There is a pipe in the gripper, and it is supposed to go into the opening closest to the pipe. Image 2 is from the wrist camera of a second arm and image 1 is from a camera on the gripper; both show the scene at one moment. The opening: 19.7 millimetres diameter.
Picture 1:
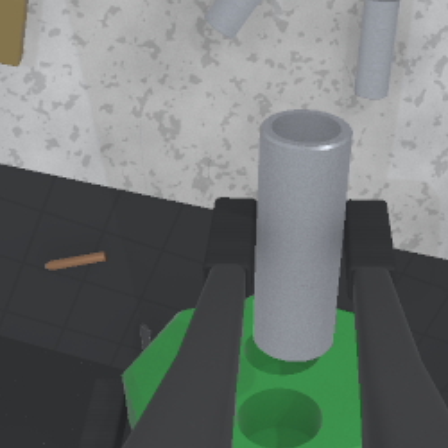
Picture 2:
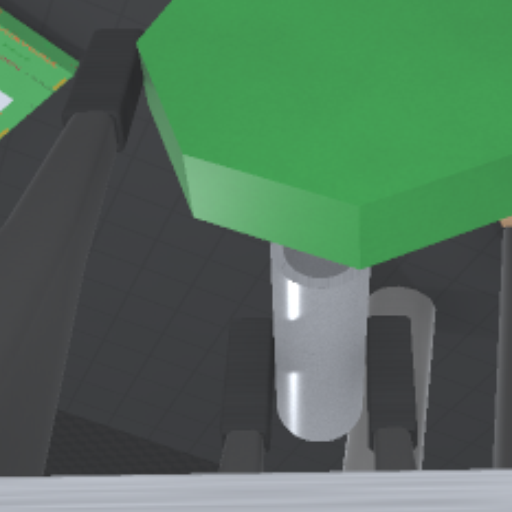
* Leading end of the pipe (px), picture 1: (293, 334)
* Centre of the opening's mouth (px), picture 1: (279, 417)
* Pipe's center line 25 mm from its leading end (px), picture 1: (299, 239)
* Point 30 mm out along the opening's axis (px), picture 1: (279, 312)
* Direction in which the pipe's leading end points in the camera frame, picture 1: [-0.04, 0.86, 0.51]
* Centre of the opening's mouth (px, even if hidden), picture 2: (333, 179)
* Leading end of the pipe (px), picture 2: (320, 247)
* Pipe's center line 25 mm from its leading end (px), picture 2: (320, 331)
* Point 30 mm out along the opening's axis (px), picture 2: (338, 294)
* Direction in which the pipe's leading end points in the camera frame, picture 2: [0.02, -0.76, -0.65]
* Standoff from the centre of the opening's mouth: 21.2 mm
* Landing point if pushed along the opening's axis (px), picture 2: (316, 163)
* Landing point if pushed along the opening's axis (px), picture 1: (292, 406)
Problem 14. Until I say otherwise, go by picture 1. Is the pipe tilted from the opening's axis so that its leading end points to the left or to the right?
Left
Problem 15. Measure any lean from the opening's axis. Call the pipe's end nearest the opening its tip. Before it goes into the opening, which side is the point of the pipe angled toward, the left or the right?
It's angled toward the left.
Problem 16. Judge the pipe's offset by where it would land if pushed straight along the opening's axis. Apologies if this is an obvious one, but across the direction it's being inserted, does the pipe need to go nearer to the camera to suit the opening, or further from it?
nearer
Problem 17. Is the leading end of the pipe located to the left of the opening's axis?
No
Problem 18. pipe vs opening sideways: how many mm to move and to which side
2.9 mm, left
